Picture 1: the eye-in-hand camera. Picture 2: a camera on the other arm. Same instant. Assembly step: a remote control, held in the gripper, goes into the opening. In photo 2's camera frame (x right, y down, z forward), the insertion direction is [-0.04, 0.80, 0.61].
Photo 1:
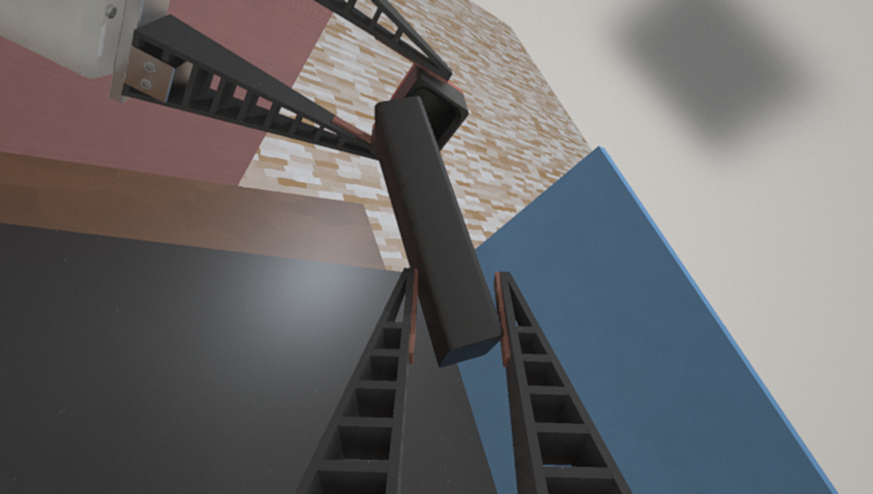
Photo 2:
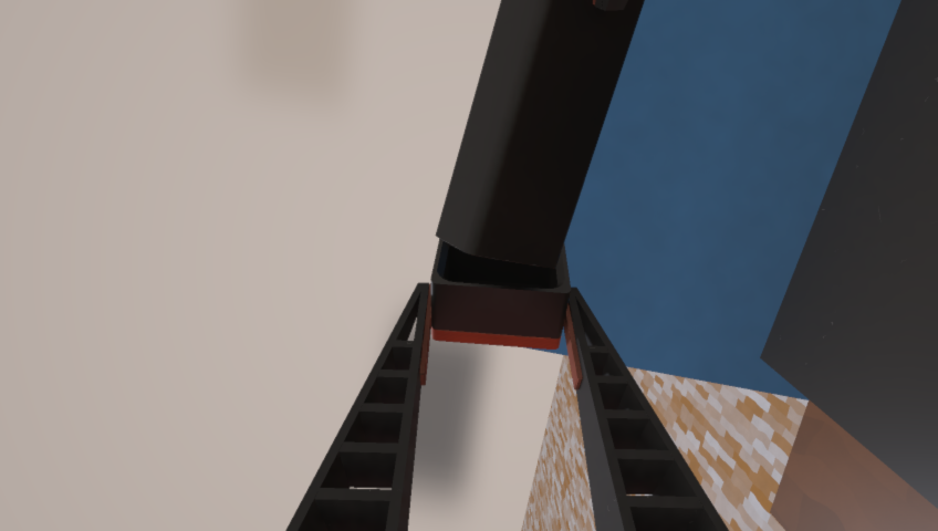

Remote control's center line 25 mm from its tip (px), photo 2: (523, 163)
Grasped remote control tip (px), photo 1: (397, 126)
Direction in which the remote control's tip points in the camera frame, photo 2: [-0.28, 0.94, 0.19]
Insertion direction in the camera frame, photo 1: [-0.07, -0.64, 0.76]
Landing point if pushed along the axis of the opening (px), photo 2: (494, 284)
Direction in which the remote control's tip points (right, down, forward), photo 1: [-0.29, -0.88, 0.37]
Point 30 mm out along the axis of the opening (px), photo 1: (420, 166)

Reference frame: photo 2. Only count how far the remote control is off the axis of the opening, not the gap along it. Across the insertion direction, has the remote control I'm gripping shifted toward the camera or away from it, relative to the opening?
It has shifted toward the camera.

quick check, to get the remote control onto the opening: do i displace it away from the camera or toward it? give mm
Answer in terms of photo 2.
away from the camera, 12.4 mm

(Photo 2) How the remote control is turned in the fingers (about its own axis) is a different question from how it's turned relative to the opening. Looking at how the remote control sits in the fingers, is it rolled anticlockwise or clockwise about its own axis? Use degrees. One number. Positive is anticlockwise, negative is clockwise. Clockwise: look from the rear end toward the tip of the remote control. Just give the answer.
-4
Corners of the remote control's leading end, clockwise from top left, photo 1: (373, 102), (421, 94), (416, 146), (375, 153)

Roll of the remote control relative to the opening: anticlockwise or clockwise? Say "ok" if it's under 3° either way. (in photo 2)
Anticlockwise

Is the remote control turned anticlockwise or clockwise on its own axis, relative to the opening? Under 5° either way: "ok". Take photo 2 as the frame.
Anticlockwise
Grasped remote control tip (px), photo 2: (496, 252)
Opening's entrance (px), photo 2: (501, 259)

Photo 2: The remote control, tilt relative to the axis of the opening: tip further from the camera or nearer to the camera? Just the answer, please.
Nearer

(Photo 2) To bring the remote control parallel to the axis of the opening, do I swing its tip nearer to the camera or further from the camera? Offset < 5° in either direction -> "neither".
Further
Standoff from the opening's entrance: 11.6 mm
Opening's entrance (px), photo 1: (418, 132)
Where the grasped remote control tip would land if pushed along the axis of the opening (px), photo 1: (397, 114)

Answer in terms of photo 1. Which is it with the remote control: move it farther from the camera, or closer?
Move it farther from the camera, 8.6 mm.

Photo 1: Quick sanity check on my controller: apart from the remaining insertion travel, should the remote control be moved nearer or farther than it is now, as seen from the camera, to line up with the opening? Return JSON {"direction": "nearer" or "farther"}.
{"direction": "farther"}
